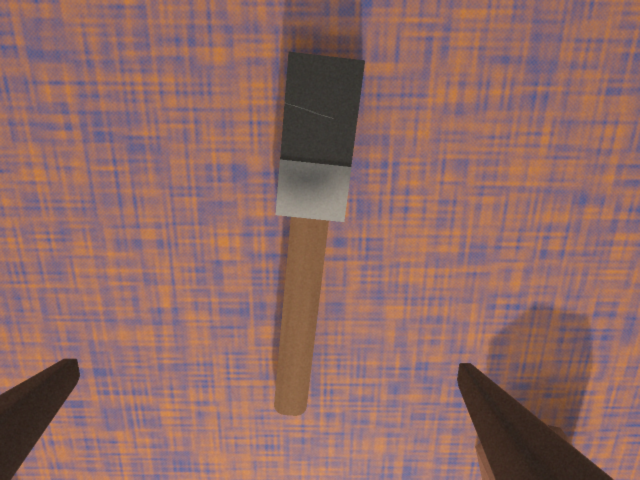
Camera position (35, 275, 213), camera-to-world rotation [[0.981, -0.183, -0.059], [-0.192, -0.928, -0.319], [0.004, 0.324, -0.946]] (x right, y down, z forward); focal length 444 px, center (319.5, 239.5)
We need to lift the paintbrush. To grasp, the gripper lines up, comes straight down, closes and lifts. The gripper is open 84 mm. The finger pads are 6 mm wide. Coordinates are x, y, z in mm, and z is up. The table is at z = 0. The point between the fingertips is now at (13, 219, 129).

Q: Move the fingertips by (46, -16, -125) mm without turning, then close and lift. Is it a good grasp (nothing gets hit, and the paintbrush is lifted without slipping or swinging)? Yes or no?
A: No
